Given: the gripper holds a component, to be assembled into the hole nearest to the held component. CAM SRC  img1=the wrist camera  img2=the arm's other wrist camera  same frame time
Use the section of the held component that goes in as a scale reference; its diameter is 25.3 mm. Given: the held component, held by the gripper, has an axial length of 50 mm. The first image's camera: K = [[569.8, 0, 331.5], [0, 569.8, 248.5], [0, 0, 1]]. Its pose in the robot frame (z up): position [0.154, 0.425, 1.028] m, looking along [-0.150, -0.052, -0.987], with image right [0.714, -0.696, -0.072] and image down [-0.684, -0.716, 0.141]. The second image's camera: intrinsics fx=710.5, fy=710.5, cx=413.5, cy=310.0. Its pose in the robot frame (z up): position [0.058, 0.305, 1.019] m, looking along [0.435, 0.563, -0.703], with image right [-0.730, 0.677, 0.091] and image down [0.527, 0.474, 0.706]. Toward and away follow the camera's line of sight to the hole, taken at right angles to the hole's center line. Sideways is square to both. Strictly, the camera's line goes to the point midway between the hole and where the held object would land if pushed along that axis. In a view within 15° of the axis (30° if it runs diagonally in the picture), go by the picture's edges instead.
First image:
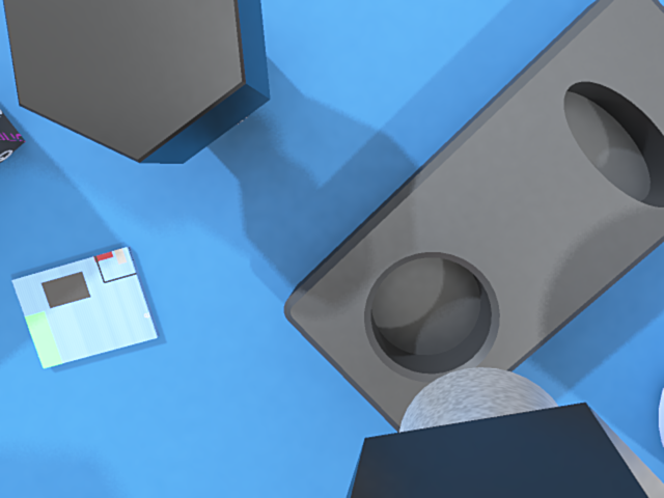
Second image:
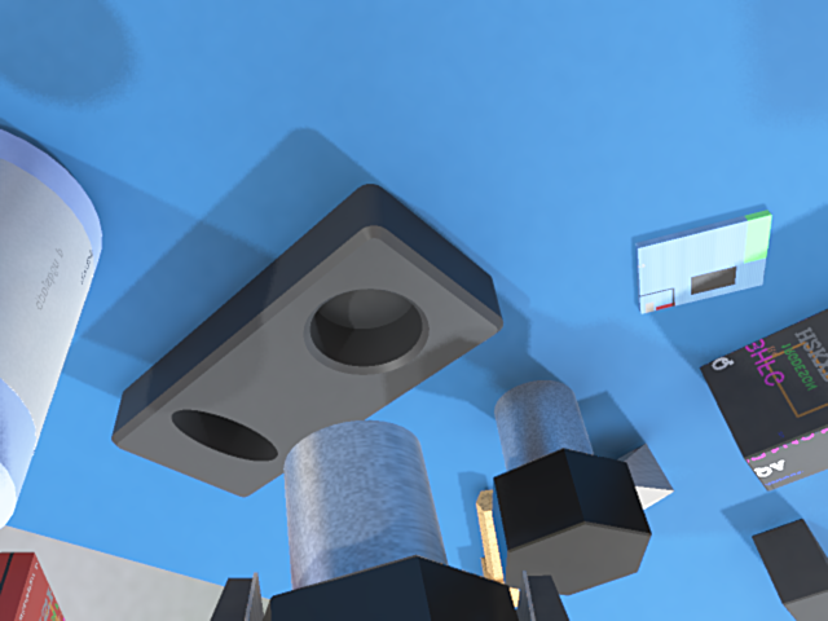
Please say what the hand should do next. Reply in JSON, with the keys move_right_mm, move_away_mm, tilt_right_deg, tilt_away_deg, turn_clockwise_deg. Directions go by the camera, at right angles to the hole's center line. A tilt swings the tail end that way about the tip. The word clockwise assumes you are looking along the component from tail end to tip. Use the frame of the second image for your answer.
{"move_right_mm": 3.9, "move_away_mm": 9.1, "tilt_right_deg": -5, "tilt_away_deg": 0, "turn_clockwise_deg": 0}
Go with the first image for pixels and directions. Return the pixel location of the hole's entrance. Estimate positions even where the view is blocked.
[431, 318]
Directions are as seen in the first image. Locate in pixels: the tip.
[483, 449]
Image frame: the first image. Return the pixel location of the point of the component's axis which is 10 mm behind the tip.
[490, 486]
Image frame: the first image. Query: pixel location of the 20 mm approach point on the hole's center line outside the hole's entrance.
[442, 347]
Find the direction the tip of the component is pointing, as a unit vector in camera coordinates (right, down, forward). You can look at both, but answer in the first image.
[0.17, -0.14, 0.98]
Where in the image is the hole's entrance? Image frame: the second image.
[366, 334]
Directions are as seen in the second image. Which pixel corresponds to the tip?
[353, 462]
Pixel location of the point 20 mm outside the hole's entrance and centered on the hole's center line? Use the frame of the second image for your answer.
[371, 403]
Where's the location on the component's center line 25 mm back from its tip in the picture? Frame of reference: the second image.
[374, 596]
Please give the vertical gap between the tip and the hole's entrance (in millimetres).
40.2 mm
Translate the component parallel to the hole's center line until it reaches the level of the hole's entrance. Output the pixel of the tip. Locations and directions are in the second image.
[348, 307]
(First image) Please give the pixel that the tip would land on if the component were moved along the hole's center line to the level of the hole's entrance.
[448, 359]
